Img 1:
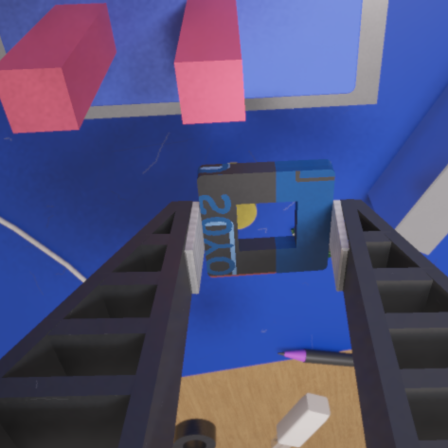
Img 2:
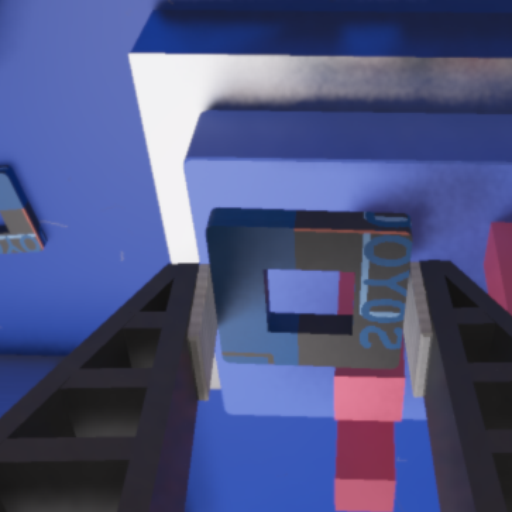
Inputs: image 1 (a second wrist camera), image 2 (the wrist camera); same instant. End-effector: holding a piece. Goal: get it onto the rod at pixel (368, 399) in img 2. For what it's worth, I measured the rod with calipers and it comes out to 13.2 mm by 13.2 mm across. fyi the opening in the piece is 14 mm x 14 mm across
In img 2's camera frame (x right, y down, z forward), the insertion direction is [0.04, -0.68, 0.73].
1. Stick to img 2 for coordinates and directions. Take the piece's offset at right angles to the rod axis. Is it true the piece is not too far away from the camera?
Yes
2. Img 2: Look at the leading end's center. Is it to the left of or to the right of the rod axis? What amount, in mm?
left, 10.9 mm
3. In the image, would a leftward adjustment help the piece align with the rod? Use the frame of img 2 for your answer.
No
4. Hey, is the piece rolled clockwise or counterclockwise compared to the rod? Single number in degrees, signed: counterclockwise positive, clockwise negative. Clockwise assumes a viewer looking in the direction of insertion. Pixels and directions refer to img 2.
-1
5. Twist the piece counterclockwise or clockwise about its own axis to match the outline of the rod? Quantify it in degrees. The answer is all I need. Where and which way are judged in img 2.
counterclockwise, 1°
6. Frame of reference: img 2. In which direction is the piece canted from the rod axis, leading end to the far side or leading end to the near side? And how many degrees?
0°
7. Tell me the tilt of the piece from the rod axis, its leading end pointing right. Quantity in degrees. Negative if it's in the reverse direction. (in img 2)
0
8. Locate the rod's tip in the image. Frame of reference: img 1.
(211, 92)
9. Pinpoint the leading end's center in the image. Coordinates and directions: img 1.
(266, 214)
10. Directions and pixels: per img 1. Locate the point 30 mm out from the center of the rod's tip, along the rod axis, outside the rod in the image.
(208, 170)
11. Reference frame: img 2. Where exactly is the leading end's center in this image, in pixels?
(311, 283)
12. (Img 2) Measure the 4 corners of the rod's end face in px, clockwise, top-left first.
(334, 376), (405, 378), (401, 421), (334, 419)
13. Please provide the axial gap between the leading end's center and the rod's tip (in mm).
1.1 mm
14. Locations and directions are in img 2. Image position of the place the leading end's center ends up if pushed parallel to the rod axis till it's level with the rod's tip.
(311, 278)
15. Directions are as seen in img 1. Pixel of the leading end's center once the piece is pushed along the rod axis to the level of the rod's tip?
(265, 212)
